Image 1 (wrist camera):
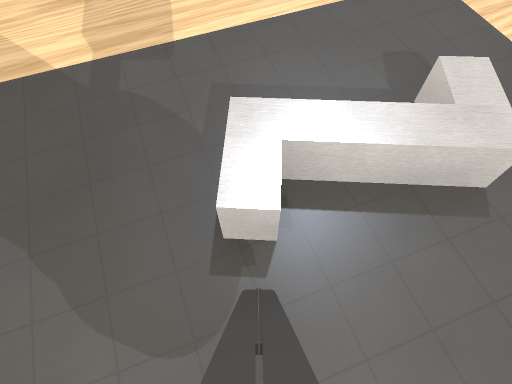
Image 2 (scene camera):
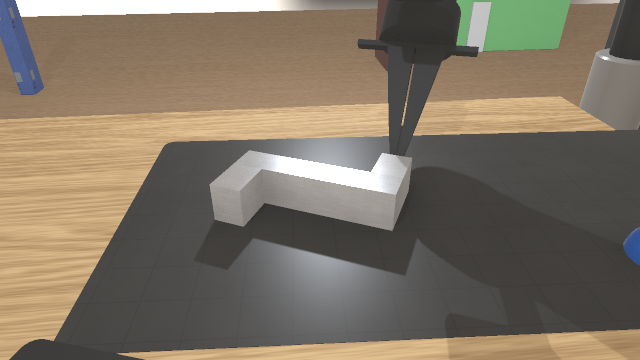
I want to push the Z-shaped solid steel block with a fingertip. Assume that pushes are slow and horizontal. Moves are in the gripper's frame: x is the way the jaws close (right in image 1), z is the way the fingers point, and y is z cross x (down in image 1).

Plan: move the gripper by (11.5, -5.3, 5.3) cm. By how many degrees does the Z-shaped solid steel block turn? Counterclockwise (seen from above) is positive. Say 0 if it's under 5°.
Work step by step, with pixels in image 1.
The push goes from (258, 293) to (483, 140).
In image 1, it goes mostly right.
The center of mass is at (362, 143).
The push's line passes below the center of mass.
Pushing right, below the center of mass, turns it counterclockwise.
Answer: 11

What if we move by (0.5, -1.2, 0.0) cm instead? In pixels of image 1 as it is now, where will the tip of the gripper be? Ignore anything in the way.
(272, 266)

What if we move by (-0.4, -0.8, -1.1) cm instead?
(247, 290)

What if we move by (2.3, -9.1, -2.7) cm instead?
(350, 22)
